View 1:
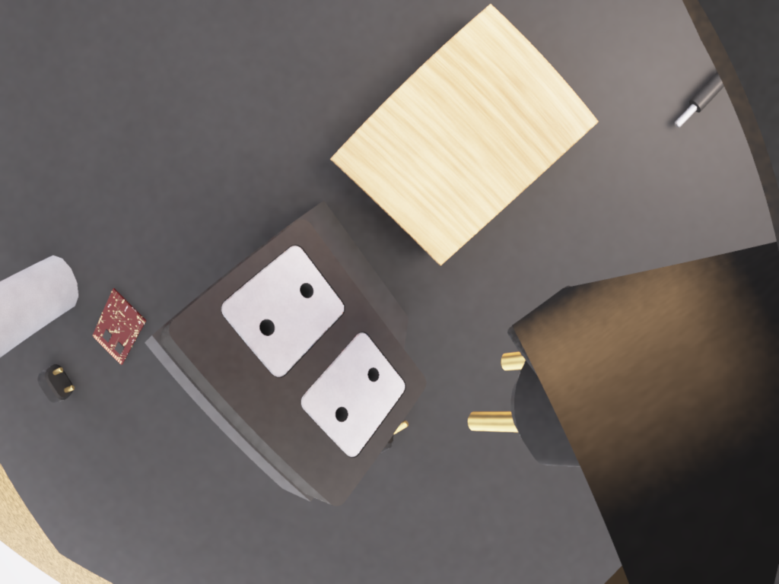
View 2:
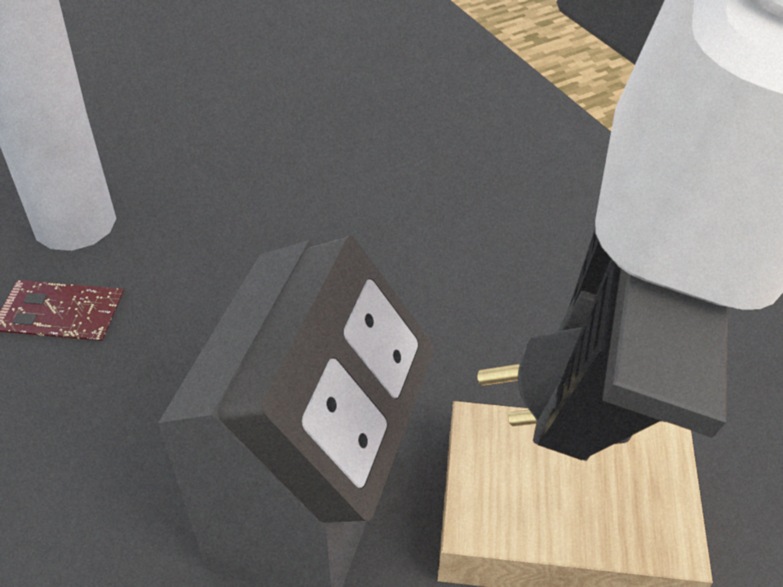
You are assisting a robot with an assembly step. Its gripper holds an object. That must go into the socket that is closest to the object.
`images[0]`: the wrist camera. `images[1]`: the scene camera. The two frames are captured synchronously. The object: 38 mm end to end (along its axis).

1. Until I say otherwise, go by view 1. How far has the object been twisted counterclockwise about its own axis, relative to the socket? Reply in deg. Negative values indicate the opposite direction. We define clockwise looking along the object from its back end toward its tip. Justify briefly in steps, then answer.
Across its tip, its midline runs from (468, 428) to (507, 356)
Matched to the socket, that would run from (468, 428) to (507, 356)
So it's rolled about 0°
Final answer: 0
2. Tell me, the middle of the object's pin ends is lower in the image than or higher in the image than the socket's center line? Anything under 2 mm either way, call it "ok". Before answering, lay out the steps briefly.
Tip at (489, 390), socket at (358, 394)
Gap along the axis ≈ 55.9 mm
Pushed straight in, it lands at (354, 394)
Its miss has a component of 0.6 px down in the image
Scale that way ≈ 2.93 px/mm
Offset = 0.6 / 2.93 = 0.2 mm
Final answer: ok
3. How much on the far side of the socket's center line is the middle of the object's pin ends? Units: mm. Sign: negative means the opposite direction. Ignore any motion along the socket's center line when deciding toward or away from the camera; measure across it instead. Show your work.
View 1: tip at (489, 390), socket at (358, 394)
View 2: tip at (495, 399), socket at (347, 422)
Let g be the gap along the axis, d the offset away from view 1's camera, and s the offset downward in view 1
s ≈ 0.2 mm
In view 1 it looks 30.7 mm out along the axis: 0.57 g + 0.82 d = 30.7
In view 2 it looks 43.3 mm out along the axis: 0.78 g + 0.03 d - 0.63 s = 43.3
Solving: g = 55.7 mm, d = -1.3 mm
Final answer: -1.3
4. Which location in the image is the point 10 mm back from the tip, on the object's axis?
(525, 388)
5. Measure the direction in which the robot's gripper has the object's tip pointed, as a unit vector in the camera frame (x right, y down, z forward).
[-0.63, 0.19, 0.75]
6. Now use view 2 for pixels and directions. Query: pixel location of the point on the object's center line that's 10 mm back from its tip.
(526, 395)
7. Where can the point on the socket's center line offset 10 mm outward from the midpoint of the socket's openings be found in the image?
(371, 419)
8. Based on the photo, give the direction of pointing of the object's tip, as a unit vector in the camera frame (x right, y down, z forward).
[-0.79, 0.18, 0.58]
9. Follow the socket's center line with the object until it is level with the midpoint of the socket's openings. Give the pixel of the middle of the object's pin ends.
(346, 418)
